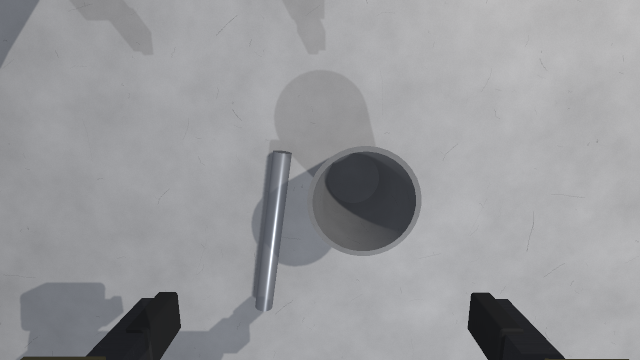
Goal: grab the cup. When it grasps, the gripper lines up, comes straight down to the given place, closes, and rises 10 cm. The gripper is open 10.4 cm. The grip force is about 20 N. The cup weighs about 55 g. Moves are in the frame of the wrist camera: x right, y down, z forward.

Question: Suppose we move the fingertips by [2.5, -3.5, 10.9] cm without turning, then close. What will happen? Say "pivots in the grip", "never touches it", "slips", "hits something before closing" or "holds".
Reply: holds

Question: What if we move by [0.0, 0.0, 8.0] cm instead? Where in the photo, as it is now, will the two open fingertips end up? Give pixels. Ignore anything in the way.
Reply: [236, 257] and [408, 258]
